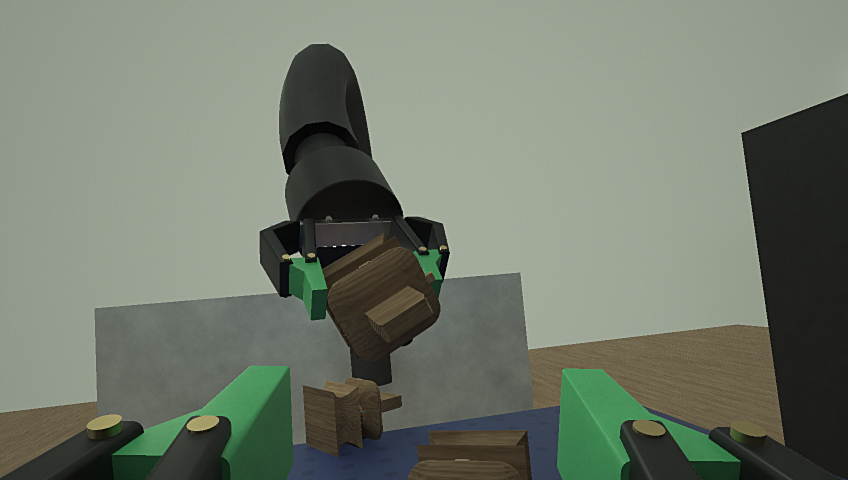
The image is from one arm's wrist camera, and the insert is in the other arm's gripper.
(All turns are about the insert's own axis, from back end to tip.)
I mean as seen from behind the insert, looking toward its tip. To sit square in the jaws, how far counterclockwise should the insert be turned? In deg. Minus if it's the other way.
27

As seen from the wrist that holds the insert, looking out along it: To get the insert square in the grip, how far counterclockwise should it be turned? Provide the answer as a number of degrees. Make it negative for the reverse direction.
27
